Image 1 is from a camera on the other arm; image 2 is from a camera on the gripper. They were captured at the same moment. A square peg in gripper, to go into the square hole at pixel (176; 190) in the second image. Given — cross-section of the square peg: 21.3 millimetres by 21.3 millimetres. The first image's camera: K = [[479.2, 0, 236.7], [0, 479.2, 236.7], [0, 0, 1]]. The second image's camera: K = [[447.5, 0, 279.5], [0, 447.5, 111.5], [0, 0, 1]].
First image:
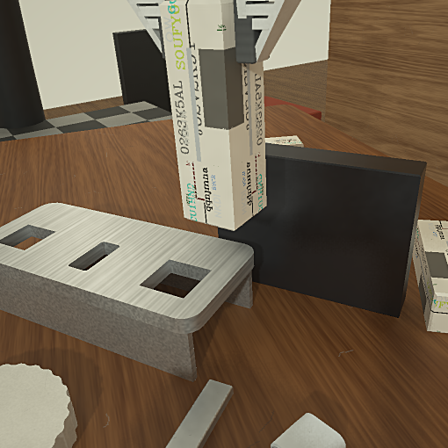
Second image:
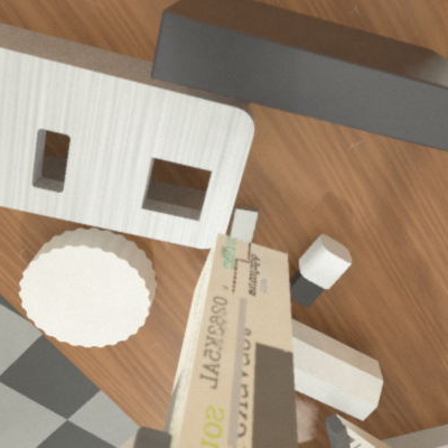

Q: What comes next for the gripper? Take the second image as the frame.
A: Twist the square peg 5 degrees counterclockwise, as seen from its rear end. Shift the square peg 26 mm left and 1 mm to the near side. Then push it straight in.
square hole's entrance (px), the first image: (175, 277)
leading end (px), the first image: (226, 213)
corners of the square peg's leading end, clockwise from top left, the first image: (188, 219), (219, 199), (262, 208), (234, 231)
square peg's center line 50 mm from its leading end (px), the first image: (216, 68)
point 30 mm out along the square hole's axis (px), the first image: (167, 213)
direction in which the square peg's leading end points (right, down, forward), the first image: [0.05, 0.87, 0.48]
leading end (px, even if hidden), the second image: (240, 269)
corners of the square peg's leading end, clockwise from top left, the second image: (220, 234), (282, 253), (260, 302), (199, 285)
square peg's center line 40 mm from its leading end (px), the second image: (229, 396)
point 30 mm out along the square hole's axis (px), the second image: (157, 241)
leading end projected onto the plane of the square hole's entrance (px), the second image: (245, 206)
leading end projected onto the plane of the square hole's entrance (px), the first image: (230, 292)
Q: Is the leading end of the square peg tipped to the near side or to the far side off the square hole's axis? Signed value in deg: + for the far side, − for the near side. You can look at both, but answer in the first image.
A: -1
